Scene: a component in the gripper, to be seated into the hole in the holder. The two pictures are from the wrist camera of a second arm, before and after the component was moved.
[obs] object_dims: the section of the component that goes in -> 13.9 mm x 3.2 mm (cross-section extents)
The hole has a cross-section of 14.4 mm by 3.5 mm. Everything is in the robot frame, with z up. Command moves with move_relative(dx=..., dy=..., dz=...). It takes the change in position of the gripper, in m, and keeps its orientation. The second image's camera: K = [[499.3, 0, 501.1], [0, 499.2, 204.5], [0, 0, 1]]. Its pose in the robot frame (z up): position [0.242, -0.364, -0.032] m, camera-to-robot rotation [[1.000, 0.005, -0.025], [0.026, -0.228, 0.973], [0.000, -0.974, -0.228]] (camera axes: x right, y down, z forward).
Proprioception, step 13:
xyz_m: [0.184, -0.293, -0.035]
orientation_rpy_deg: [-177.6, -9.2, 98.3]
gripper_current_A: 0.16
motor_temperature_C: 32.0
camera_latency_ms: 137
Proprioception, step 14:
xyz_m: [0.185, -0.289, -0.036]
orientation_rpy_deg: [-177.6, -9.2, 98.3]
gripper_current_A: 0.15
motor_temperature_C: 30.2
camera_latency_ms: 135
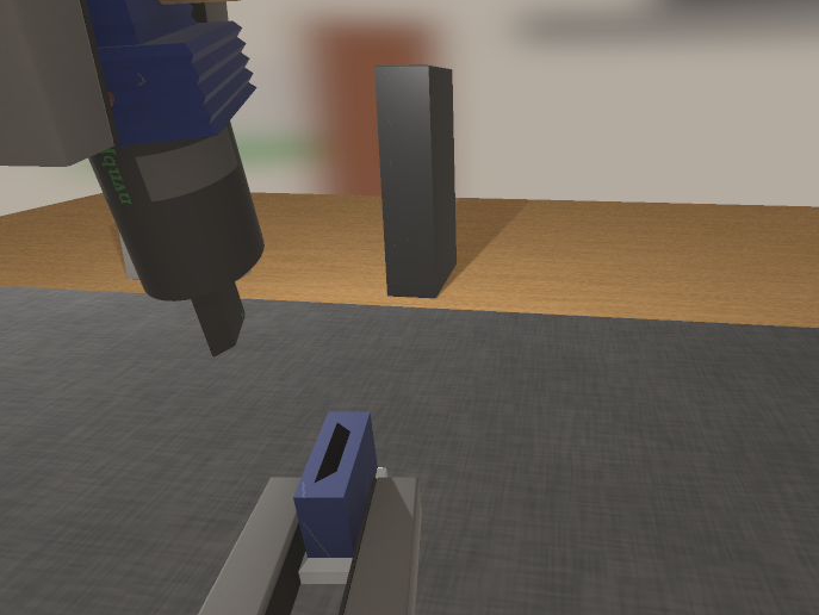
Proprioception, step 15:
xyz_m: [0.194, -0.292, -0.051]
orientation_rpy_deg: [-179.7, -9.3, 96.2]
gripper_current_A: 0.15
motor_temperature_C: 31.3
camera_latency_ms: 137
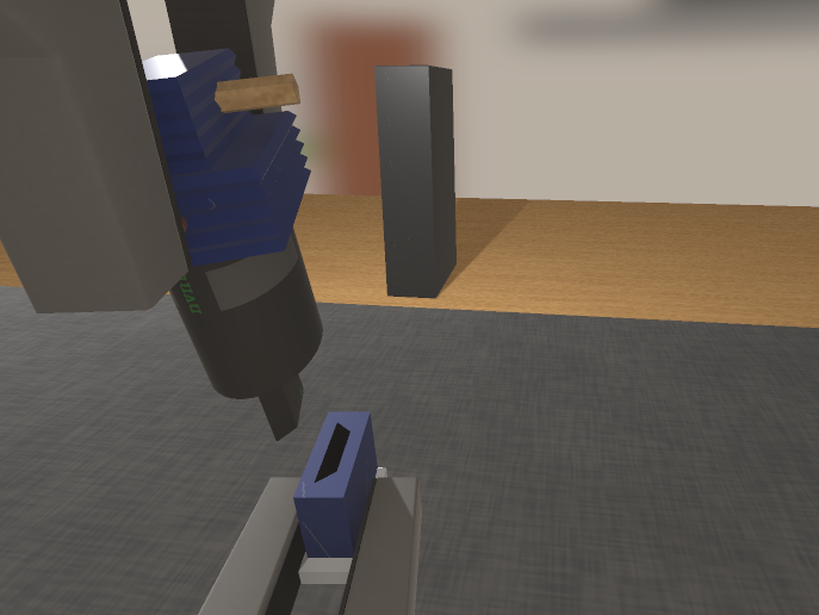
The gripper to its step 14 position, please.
move_relative(dx=-0.009, dy=0.003, dz=0.015)

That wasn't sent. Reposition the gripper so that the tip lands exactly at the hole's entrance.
move_relative(dx=0.007, dy=0.002, dz=-0.010)

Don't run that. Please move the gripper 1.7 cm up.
move_relative(dx=0.000, dy=0.000, dz=0.017)
